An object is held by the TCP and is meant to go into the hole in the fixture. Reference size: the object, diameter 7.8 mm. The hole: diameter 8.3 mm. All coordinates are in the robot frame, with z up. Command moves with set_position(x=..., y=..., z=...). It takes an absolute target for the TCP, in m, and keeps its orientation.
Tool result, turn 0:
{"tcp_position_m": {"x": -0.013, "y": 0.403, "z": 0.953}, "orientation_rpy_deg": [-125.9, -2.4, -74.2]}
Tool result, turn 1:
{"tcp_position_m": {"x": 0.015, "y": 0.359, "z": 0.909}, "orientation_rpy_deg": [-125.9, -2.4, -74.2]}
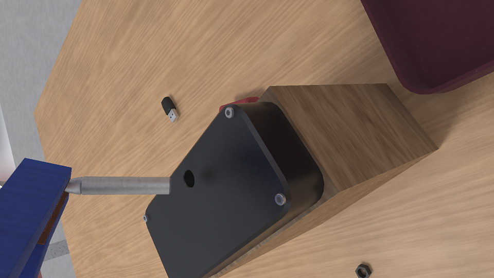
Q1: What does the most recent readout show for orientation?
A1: [-125.9, -2.4, -74.2]

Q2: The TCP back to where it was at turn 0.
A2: set_position(x=-0.013, y=0.403, z=0.953)

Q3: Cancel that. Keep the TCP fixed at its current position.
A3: set_position(x=0.015, y=0.359, z=0.909)

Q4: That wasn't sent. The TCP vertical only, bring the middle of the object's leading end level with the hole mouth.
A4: set_position(x=0.015, y=0.359, z=0.898)
